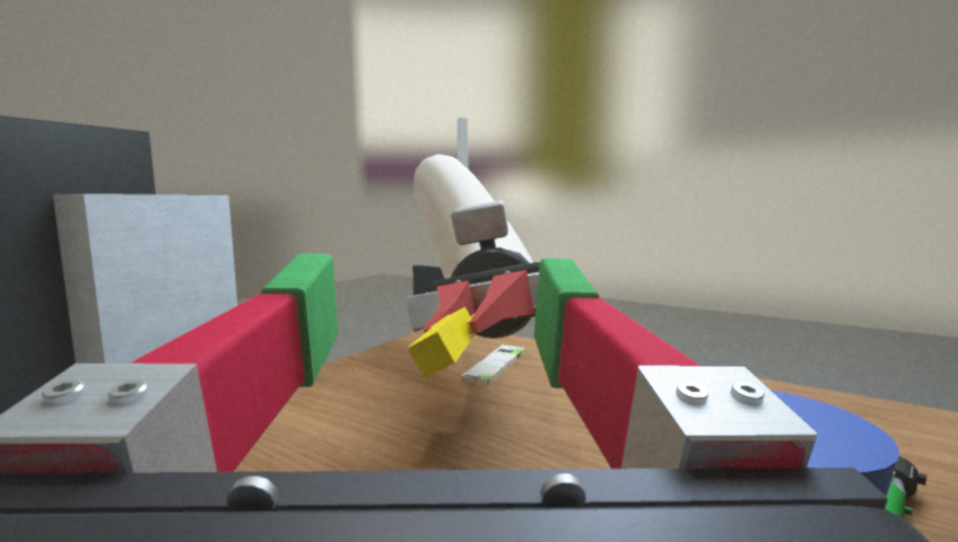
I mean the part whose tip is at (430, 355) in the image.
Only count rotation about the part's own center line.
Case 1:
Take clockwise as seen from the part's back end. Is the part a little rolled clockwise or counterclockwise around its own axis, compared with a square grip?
clockwise

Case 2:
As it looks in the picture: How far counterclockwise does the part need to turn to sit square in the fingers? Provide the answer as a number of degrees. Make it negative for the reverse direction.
-18.6

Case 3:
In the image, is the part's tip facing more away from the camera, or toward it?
toward
